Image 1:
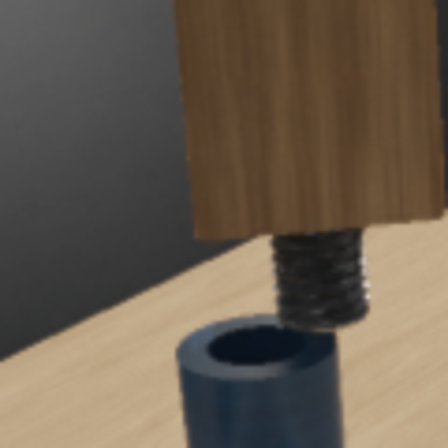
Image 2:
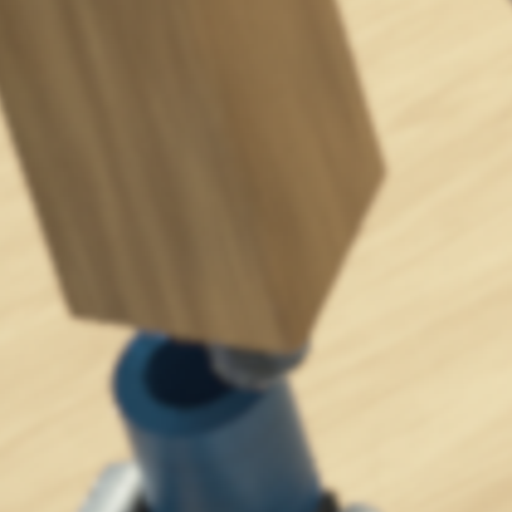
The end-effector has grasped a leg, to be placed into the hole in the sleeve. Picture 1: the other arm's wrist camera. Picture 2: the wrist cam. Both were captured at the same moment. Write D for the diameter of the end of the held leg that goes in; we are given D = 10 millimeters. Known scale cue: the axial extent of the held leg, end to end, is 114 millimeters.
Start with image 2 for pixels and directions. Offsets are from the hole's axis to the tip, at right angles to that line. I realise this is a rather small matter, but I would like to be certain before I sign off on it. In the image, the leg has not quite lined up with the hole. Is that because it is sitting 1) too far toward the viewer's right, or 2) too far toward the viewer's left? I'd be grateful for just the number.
1
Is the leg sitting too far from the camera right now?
No
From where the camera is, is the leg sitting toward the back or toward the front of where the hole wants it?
front
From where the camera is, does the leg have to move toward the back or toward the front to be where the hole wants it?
back
